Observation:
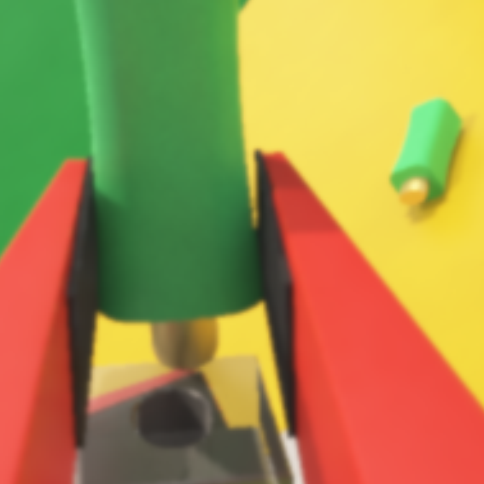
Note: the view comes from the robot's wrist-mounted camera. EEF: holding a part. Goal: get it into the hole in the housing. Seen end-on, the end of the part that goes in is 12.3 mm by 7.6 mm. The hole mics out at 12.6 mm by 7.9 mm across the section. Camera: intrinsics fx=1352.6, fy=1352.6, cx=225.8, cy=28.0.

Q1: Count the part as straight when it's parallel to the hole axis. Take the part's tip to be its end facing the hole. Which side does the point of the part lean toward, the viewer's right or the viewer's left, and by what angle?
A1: The viewer's right, 2°

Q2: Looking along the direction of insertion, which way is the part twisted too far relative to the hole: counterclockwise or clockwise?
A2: clockwise

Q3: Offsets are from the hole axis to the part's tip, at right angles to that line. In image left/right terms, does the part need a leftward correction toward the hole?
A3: Yes

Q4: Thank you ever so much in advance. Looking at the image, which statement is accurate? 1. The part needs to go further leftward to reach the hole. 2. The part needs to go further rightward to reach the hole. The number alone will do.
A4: 1

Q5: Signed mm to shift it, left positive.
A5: 1.8 mm

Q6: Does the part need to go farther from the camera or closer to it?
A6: Closer to the camera, by 12.2 mm.

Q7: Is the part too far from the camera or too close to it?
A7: Too far from the camera, by 12.2 mm.

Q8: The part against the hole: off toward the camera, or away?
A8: away
